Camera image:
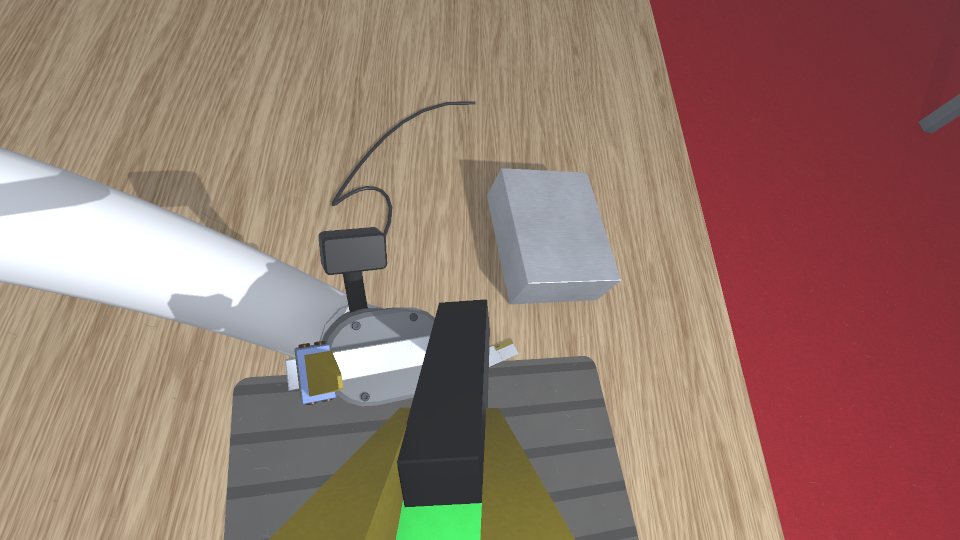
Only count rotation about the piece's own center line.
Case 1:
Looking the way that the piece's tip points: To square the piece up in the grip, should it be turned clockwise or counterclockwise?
Clockwise

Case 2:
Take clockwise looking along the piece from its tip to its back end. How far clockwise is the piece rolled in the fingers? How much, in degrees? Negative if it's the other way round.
5

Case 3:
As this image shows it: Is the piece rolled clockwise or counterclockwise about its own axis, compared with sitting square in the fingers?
Counterclockwise

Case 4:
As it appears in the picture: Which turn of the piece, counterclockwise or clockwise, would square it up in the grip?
Clockwise
